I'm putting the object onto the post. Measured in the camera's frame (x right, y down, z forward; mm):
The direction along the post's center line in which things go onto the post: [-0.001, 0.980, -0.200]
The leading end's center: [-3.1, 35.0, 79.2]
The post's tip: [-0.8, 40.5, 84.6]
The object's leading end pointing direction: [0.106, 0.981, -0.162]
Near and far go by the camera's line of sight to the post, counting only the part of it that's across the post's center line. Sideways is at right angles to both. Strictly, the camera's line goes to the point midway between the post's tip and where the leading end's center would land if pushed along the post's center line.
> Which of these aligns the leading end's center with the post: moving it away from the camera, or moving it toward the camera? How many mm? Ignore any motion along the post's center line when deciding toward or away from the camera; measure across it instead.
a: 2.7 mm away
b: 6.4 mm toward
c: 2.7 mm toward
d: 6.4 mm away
d
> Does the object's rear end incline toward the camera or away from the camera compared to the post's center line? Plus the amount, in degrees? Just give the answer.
2° toward
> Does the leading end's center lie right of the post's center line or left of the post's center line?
Left
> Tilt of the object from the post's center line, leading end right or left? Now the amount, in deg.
6° right
